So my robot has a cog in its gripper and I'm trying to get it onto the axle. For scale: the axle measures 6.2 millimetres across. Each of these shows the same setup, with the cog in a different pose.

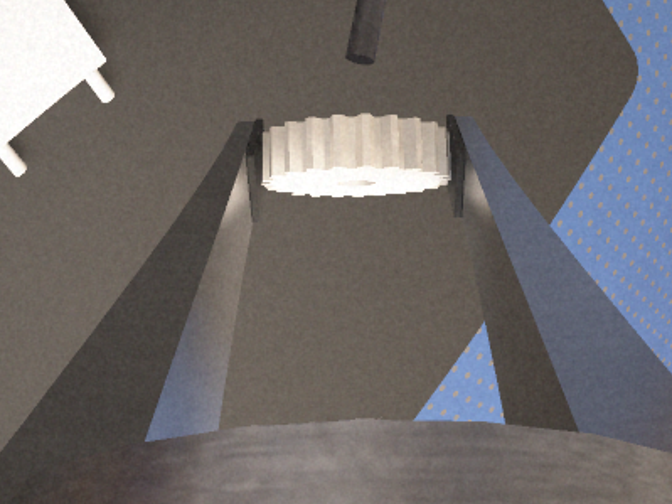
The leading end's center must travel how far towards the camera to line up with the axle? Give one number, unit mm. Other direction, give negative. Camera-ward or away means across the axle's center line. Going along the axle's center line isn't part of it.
4

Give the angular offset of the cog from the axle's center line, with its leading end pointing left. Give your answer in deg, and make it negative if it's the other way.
12

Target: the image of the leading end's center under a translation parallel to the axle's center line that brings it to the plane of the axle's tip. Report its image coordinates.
(368, 67)

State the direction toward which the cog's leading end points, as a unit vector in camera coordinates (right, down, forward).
[-0.02, -0.99, 0.16]

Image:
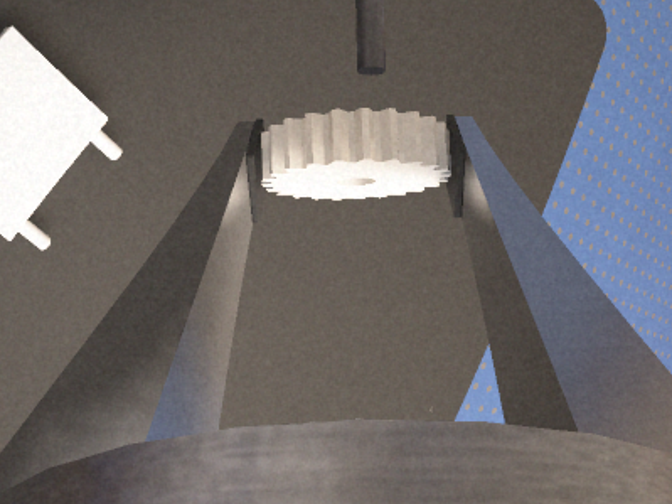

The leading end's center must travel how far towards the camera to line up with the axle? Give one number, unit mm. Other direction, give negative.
-1

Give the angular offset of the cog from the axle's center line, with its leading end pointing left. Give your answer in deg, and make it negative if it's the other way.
1

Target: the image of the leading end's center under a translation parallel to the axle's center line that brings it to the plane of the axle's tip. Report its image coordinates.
(352, 70)

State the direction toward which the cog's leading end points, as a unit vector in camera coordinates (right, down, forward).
[-0.05, -0.98, 0.20]

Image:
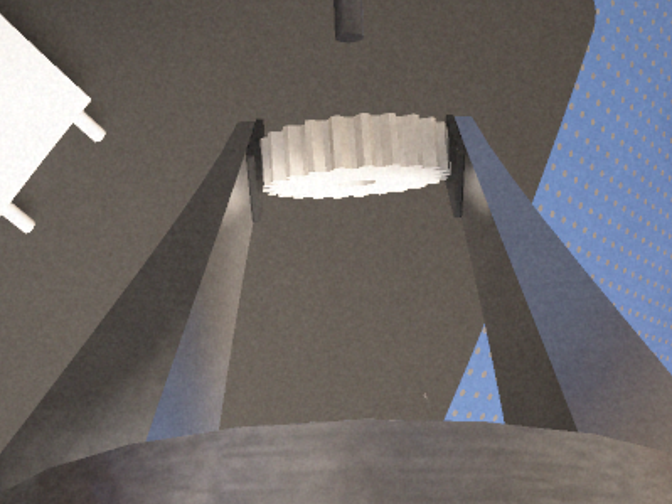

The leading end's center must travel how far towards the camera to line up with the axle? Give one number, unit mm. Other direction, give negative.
2

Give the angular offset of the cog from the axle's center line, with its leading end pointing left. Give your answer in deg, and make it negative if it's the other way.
2

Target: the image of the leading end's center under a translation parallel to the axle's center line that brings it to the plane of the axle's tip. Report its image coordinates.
(349, 41)

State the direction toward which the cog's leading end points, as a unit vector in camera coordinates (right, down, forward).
[-0.08, -0.98, 0.16]

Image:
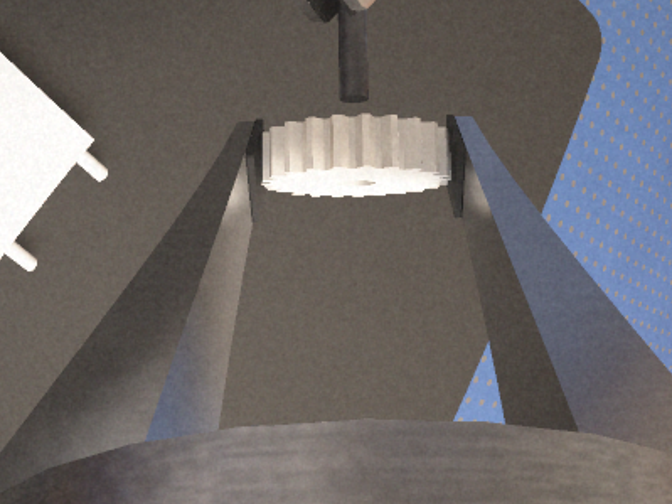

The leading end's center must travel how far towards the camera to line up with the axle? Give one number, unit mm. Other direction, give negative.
0

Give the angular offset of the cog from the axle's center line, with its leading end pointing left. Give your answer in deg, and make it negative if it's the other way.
0

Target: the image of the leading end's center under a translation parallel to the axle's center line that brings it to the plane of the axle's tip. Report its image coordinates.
(354, 99)

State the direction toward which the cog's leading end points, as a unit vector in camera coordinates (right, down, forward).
[-0.02, -0.99, 0.16]

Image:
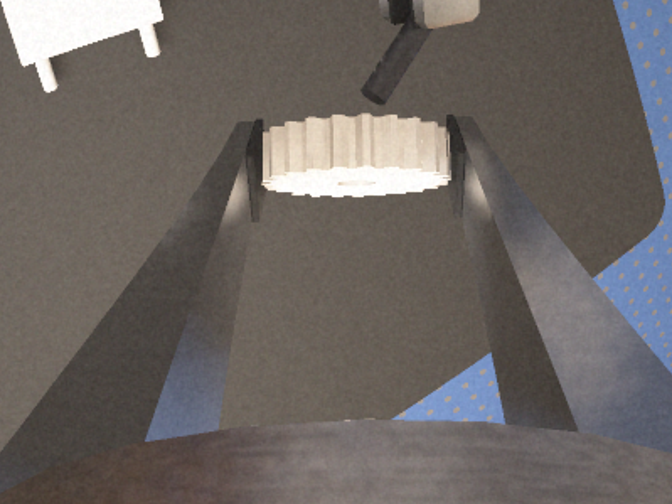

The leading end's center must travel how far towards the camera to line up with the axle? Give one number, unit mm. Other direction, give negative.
-5

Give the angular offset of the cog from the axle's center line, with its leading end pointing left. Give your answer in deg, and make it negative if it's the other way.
33

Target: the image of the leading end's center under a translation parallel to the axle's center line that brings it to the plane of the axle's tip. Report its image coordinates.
(381, 95)

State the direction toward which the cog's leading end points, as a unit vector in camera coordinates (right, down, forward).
[-0.02, -0.99, 0.16]

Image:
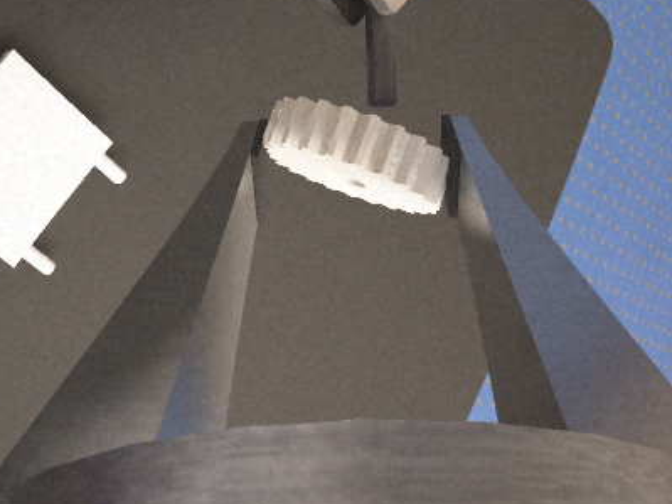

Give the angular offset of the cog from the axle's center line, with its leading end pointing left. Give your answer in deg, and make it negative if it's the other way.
-21

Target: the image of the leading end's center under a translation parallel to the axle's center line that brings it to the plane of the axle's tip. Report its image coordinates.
(362, 103)

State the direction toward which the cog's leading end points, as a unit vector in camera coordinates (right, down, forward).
[0.34, -0.93, 0.16]

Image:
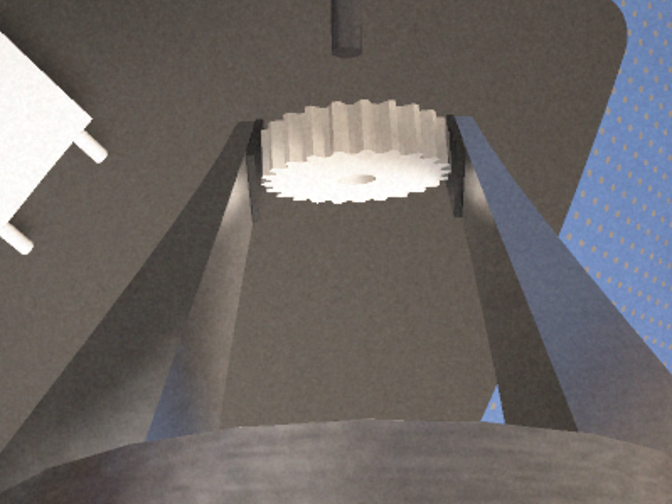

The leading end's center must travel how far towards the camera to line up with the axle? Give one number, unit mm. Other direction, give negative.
12

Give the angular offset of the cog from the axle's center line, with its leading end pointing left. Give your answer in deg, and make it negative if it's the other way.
2

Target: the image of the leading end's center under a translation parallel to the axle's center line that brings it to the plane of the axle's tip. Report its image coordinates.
(352, 72)

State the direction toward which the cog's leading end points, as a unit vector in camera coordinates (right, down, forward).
[-0.06, -0.96, 0.26]

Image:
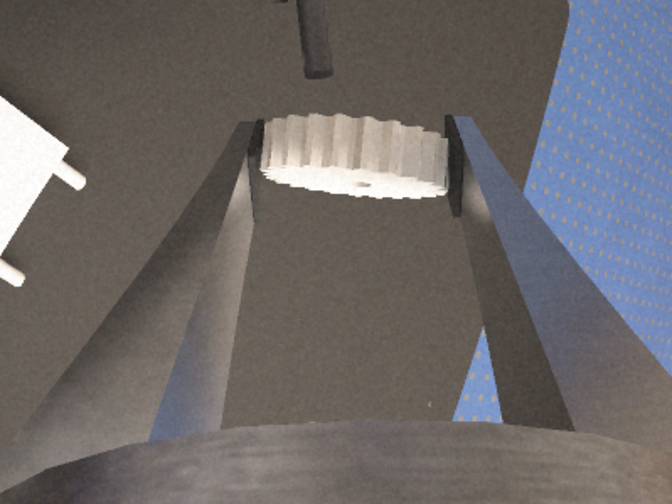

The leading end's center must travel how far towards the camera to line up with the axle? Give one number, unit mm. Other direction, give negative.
2

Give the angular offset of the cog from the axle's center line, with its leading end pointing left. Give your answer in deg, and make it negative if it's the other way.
-13

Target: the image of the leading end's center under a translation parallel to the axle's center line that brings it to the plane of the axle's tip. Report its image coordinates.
(349, 73)

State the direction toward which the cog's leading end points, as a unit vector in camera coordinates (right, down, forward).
[0.10, -0.98, 0.14]
